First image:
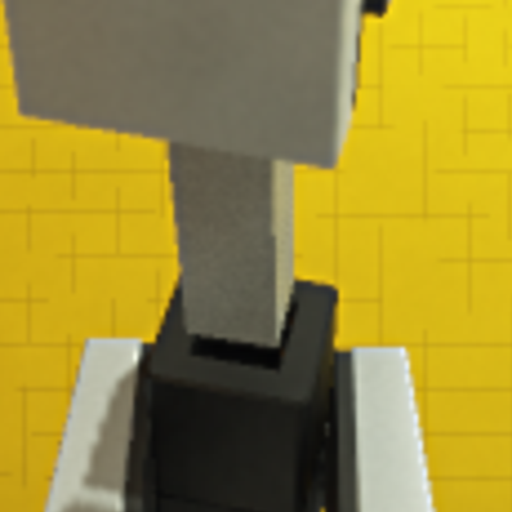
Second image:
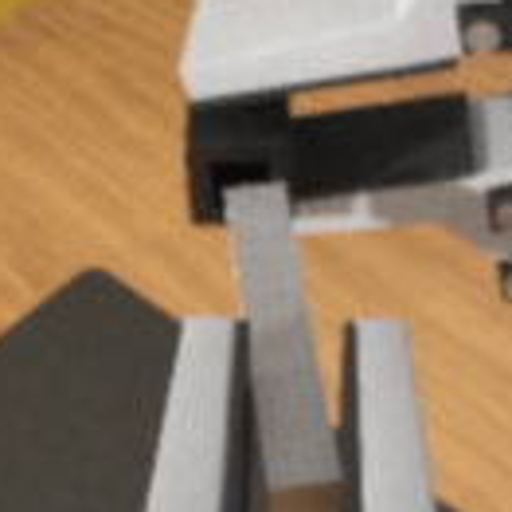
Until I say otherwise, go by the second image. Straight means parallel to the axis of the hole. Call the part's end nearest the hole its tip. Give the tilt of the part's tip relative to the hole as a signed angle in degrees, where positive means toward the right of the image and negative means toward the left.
-6°

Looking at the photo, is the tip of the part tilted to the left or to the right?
To the left.

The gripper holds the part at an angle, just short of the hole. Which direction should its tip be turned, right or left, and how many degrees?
Right, 6 degrees

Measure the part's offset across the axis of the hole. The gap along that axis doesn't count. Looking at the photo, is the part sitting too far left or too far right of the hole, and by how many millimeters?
Too far right, 2.2 mm
